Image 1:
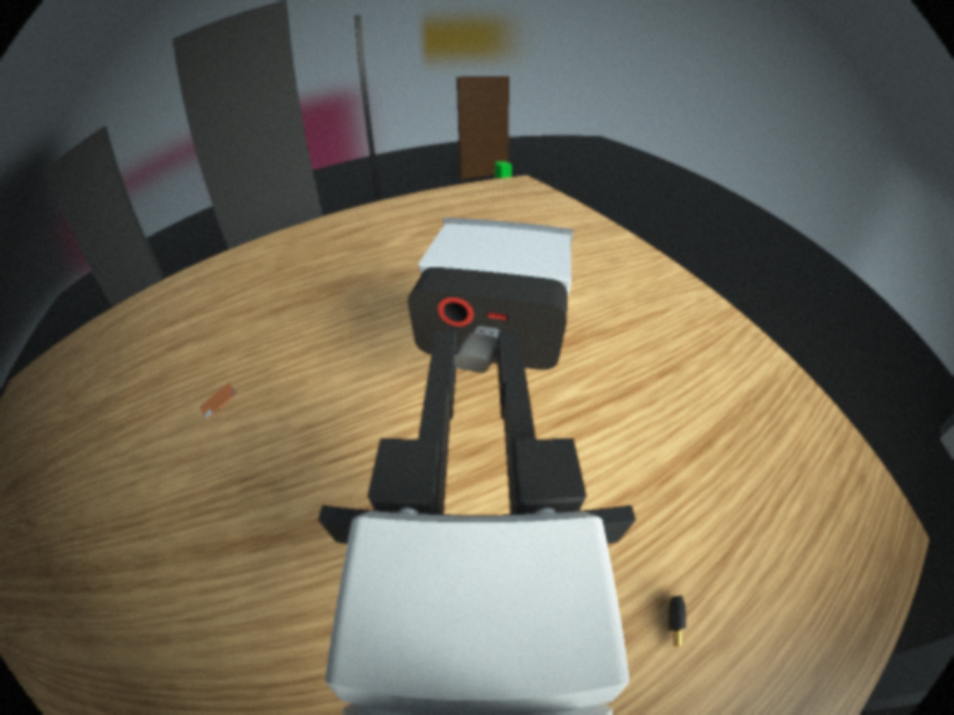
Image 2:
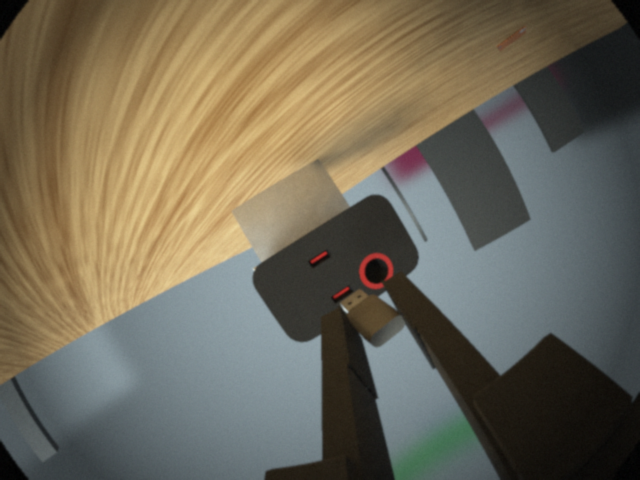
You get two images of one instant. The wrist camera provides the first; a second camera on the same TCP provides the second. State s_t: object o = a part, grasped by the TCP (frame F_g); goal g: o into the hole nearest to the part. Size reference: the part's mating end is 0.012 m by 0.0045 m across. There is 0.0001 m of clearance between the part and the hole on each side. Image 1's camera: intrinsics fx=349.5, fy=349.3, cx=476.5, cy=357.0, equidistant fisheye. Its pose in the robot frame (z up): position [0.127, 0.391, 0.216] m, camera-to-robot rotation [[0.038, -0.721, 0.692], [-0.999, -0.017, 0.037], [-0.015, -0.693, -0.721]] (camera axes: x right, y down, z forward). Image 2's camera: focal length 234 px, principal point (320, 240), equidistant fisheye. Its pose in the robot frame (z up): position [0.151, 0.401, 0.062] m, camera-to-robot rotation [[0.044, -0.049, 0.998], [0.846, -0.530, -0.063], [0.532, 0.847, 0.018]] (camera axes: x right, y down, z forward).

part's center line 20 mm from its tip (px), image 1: (478, 349)
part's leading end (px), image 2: (351, 298)
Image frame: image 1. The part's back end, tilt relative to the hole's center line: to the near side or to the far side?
near side
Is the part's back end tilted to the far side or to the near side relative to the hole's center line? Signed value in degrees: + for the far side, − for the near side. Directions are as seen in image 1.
-15
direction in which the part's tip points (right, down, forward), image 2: [-0.30, -0.15, 0.94]
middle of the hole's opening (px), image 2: (342, 294)
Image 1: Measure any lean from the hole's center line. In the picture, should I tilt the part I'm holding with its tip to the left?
Yes
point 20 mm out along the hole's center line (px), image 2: (350, 302)
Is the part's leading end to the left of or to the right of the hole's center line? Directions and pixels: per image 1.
left
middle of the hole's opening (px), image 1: (496, 317)
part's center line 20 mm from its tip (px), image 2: (371, 316)
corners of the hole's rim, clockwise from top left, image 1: (485, 312), (508, 315), (507, 321), (485, 319)
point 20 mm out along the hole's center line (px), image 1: (490, 342)
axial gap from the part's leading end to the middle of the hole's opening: 13 mm
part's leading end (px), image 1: (489, 331)
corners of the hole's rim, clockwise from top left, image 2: (330, 296), (349, 284), (354, 291), (335, 304)
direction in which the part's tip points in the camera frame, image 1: [0.27, -0.48, 0.83]
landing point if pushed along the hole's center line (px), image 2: (346, 293)
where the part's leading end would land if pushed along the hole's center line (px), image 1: (493, 315)
